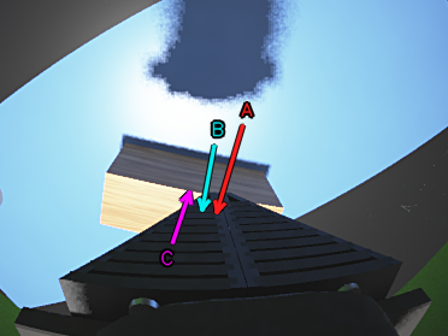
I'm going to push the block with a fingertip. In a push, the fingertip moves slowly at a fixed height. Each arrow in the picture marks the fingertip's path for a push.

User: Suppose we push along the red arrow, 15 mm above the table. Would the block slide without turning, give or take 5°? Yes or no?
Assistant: No
